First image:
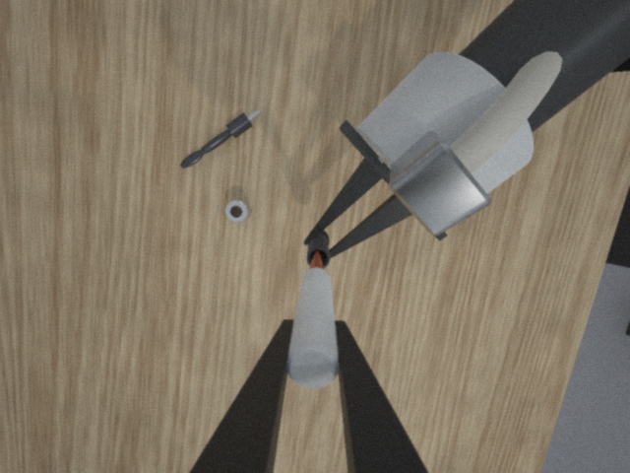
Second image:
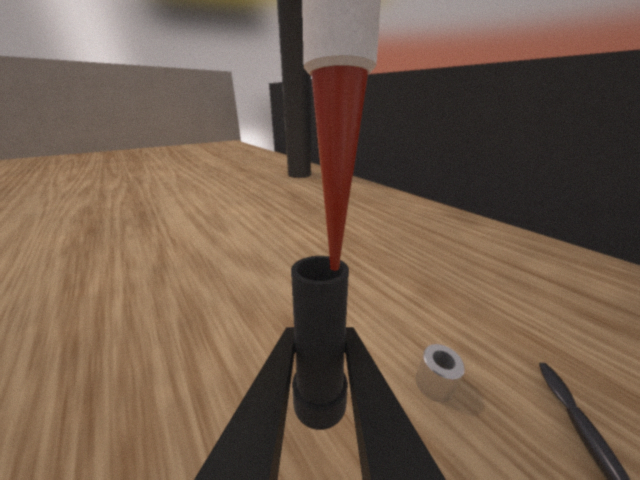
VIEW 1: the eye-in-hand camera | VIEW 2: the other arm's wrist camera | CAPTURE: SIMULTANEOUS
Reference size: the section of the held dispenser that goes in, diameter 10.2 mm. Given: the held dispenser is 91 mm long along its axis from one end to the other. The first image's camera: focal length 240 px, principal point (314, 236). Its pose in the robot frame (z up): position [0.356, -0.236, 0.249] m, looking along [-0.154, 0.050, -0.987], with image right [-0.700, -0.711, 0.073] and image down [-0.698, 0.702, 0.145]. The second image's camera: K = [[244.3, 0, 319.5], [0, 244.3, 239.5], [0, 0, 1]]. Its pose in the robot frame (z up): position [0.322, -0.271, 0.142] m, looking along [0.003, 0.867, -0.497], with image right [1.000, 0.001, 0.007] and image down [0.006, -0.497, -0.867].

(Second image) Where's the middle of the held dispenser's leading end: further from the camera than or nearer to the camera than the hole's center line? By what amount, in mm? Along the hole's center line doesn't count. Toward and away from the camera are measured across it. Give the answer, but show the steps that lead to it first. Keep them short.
The second image: leading end at (334, 268), hole at (320, 268)
The first image: leading end at (317, 252), hole at (318, 258)
Let g be the gap along the axis, d the offset away from the second image's camera, and s the offset to the right in the second image
s ≈ 3.6 mm
In the second image it looks 0.0 mm out along the axis: 0.87 g + 0.49 d - 0.02 s = 0.0
In the first image it looks -0.6 mm across the axis (right is positive): -0.75 d - 0.67 s = -0.6
Solving: g = 1.4 mm, d = -2.4 mm
So: nearer, 2.4 mm
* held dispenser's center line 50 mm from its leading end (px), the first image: (315, 291)
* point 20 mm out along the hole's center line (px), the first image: (318, 270)
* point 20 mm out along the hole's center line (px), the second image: (320, 189)
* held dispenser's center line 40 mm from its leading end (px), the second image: (339, 71)
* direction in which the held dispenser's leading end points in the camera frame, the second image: [0.00, 0.93, 0.37]
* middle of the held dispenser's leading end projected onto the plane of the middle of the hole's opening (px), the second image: (334, 273)
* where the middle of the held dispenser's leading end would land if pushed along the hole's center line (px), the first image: (317, 251)
